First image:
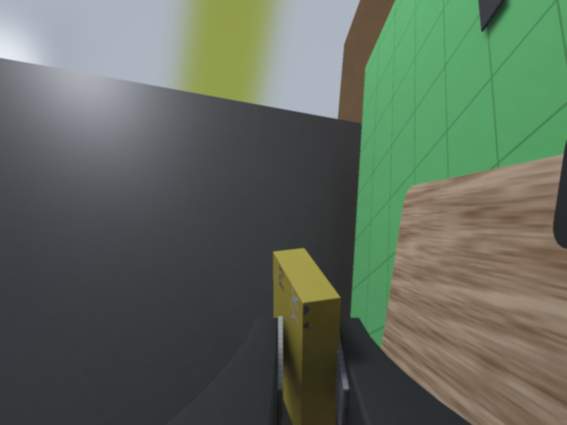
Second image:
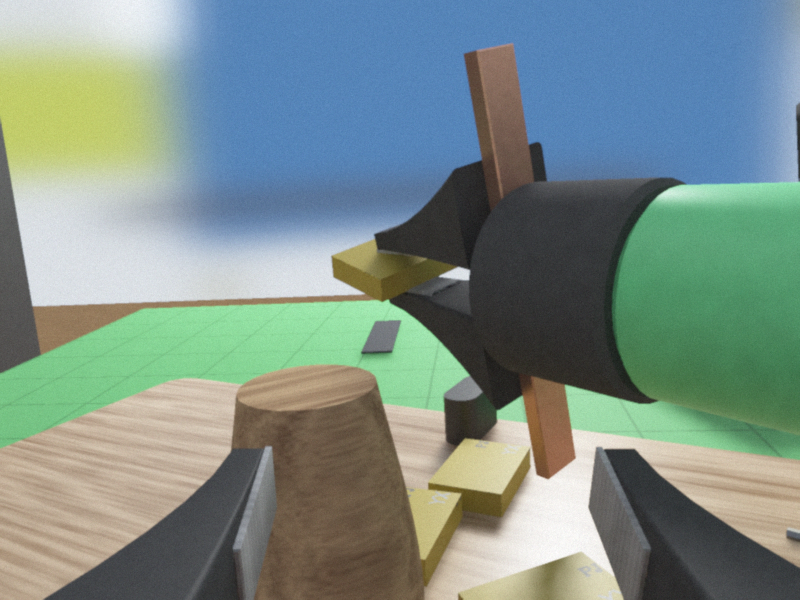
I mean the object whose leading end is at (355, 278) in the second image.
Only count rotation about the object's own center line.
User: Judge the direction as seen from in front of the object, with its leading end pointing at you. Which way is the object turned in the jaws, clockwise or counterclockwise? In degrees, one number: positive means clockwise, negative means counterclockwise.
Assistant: 15
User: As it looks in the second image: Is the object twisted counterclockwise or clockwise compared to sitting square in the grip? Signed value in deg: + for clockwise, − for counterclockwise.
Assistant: 15
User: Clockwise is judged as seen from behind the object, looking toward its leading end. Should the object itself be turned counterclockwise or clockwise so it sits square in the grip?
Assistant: Clockwise
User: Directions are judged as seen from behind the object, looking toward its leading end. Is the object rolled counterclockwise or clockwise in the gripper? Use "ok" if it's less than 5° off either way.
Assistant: Counterclockwise
